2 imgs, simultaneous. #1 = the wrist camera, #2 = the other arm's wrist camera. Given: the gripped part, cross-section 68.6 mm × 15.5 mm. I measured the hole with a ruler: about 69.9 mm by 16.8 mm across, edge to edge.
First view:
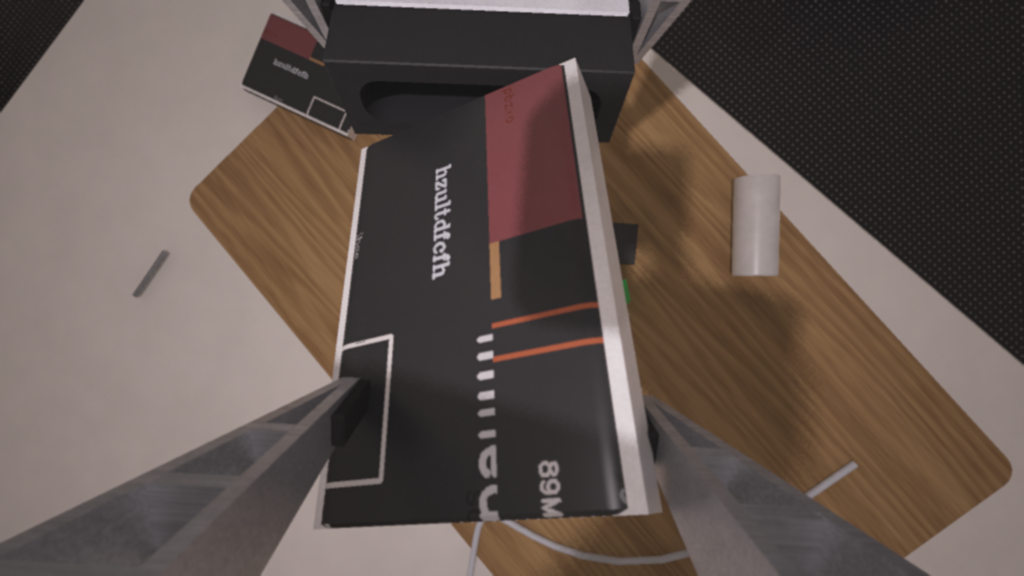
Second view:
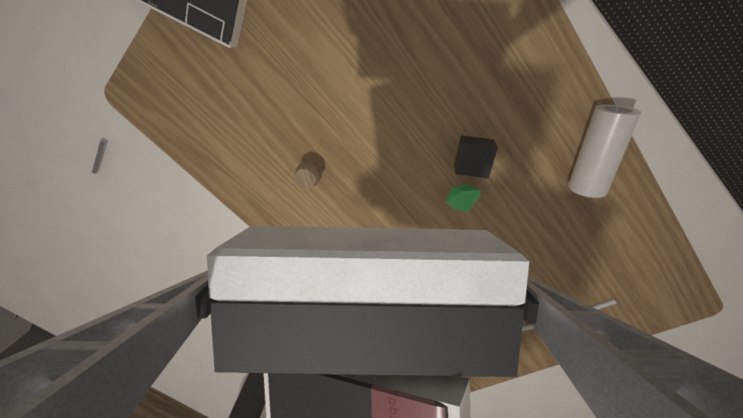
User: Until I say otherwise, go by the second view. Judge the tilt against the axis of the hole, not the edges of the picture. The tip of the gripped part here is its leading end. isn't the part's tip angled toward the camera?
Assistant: no
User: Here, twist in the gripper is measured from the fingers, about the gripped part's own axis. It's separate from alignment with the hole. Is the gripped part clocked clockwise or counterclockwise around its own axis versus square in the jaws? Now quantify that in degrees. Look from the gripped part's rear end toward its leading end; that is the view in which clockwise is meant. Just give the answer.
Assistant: counterclockwise, 28°
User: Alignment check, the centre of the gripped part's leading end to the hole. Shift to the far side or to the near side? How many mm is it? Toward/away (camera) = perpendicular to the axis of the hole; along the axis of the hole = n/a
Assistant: far side, 0.2 mm
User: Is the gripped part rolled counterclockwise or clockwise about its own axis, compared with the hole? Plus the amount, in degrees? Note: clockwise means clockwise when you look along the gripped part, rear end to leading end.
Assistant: counterclockwise, 27°
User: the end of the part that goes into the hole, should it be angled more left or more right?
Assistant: right
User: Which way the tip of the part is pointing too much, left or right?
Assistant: It points too much to the left.
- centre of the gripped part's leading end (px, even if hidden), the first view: (468, 125)
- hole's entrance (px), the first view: (481, 106)
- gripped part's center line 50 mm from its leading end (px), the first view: (469, 279)
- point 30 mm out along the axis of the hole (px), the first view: (477, 195)
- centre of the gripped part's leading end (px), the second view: (355, 365)
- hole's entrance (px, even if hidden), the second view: (366, 344)
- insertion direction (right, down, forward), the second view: [0.02, -0.98, -0.17]
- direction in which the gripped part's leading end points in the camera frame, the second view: [-0.04, -1.00, -0.06]
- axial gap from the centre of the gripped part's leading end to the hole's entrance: 7.1 mm
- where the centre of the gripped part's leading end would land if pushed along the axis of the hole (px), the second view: (355, 345)
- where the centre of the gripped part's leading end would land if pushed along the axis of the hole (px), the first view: (469, 105)
